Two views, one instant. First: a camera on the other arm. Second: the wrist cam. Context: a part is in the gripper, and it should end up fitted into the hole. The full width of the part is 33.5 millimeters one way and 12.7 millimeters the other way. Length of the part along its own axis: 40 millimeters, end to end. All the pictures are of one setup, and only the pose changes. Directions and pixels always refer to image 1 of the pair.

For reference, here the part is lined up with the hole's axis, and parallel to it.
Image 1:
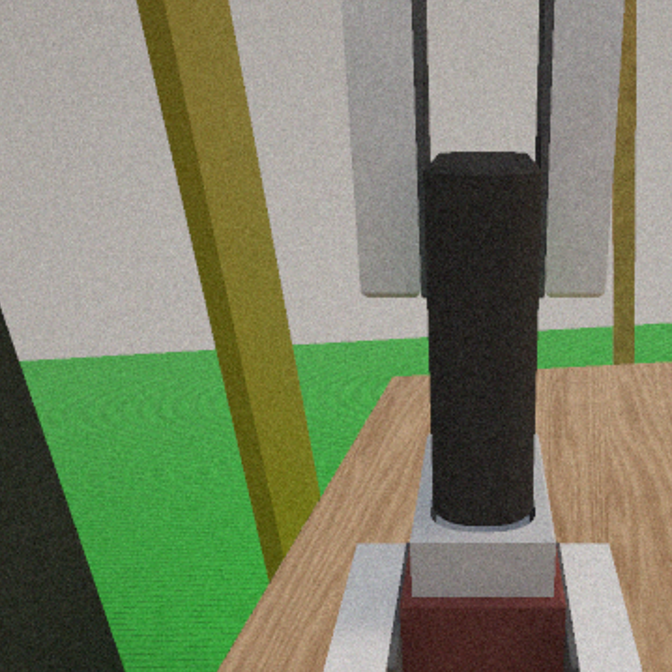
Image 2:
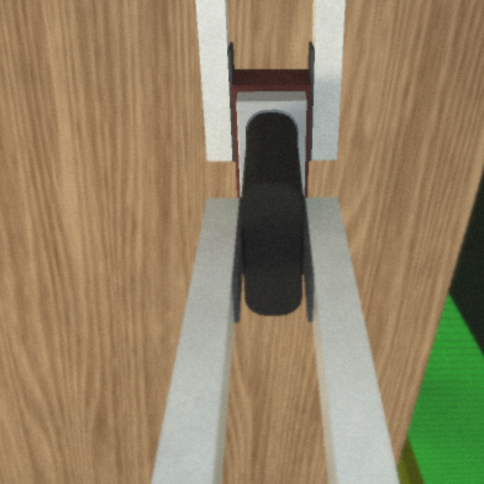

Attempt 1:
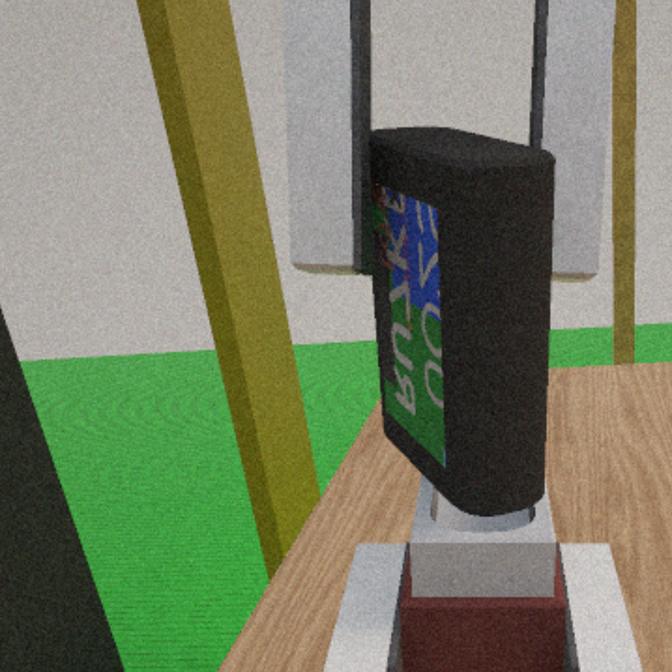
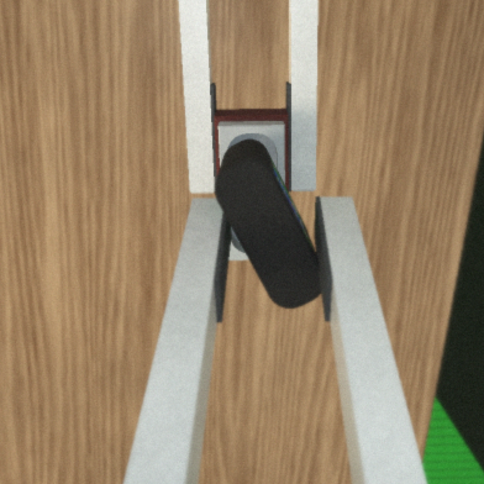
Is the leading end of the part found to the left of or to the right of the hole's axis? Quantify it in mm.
3 mm left
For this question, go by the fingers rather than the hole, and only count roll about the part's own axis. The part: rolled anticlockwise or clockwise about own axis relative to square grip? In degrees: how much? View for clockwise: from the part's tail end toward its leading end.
26.2° anticlockwise
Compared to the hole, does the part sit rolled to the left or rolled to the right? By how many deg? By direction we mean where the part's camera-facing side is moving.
25.8° right
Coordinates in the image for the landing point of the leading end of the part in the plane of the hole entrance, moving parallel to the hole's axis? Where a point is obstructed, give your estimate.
[458, 478]
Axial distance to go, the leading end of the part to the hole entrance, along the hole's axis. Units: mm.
2 mm

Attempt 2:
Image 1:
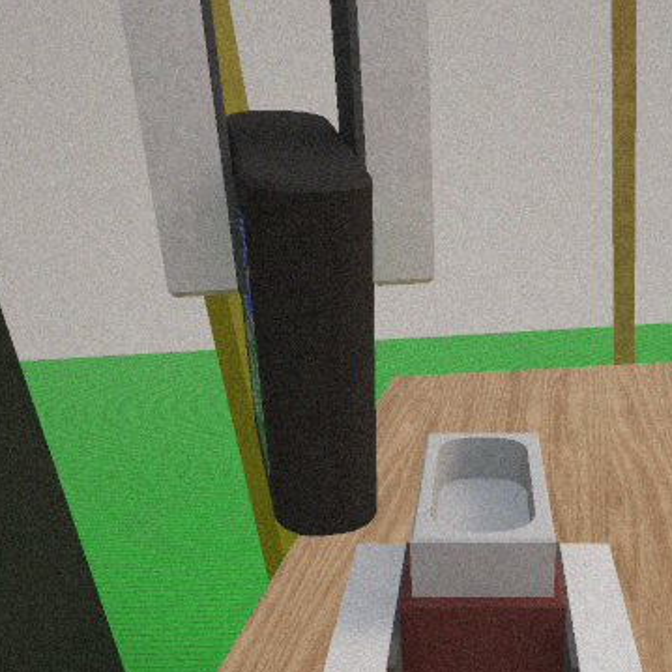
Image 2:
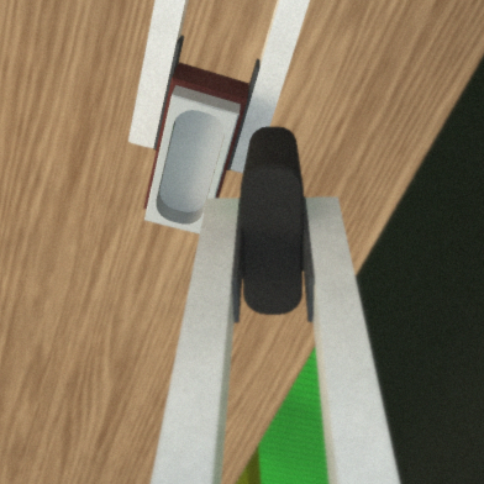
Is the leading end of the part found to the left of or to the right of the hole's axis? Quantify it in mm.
23 mm left
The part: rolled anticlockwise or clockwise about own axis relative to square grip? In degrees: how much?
0.1° clockwise
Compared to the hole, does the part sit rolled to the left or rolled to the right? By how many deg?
17.5° right
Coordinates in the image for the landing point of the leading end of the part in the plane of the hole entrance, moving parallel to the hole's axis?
[314, 487]
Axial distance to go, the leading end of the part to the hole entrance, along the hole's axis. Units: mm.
3 mm

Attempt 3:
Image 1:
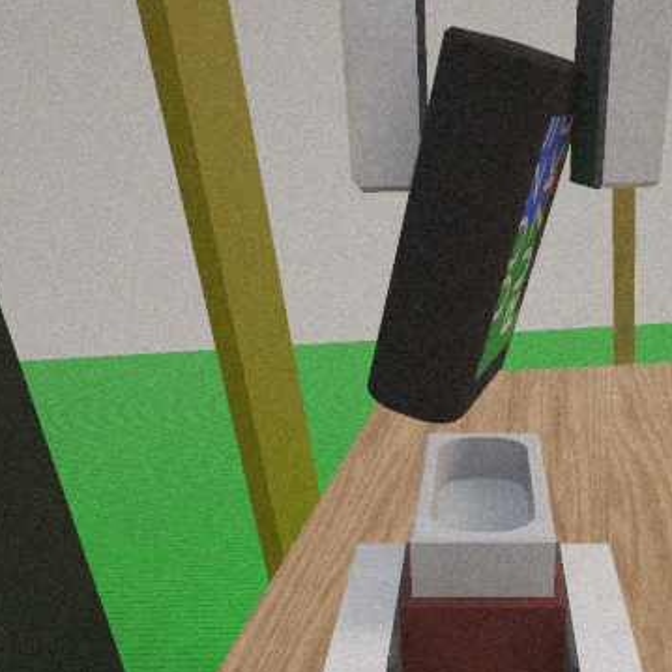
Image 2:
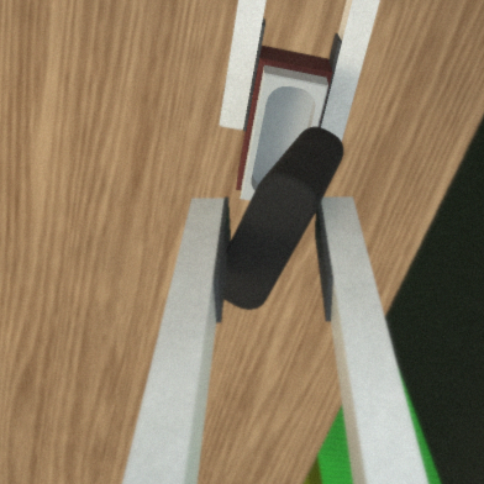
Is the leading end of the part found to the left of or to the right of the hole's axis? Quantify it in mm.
6 mm left
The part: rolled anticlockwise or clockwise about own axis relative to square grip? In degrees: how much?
25.9° clockwise
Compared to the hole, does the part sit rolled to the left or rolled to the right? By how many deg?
13.4° left
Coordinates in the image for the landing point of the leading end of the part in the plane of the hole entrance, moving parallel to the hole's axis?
[442, 466]
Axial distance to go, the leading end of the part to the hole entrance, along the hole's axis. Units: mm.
13 mm

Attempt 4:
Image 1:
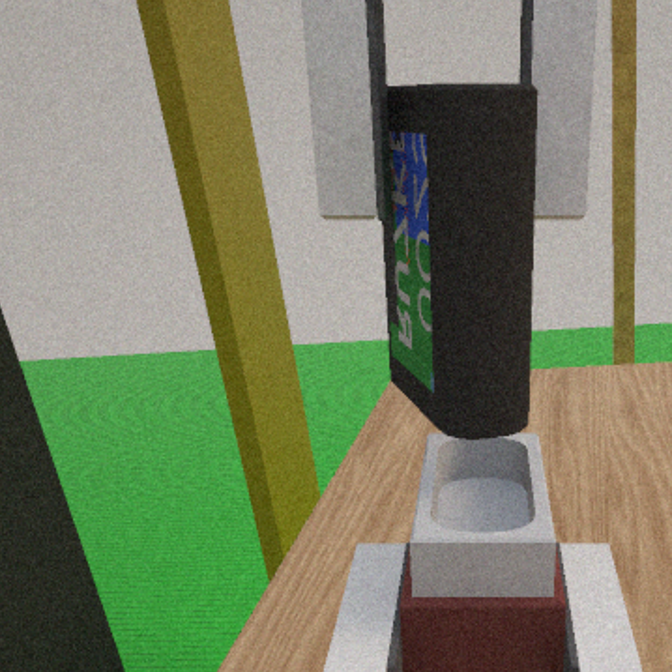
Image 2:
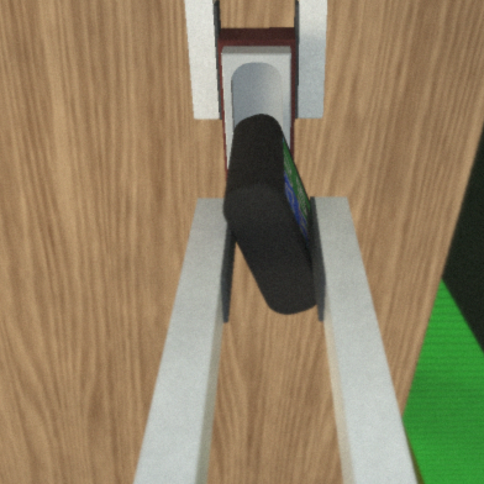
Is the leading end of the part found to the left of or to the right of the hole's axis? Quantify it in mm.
4 mm left
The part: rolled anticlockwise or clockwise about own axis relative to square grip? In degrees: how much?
20.2° anticlockwise
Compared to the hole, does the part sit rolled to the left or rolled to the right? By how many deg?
20.2° right
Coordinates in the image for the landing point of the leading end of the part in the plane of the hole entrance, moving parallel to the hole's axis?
[455, 453]
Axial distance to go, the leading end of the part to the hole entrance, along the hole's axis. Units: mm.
8 mm
